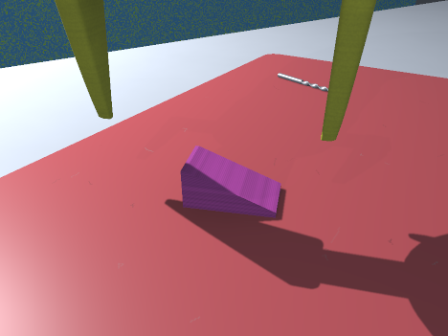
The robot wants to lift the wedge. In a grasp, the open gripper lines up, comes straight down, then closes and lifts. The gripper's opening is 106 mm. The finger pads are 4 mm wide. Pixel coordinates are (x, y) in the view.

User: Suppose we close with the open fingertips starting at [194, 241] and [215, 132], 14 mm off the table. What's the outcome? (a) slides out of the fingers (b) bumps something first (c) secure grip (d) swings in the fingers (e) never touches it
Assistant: c
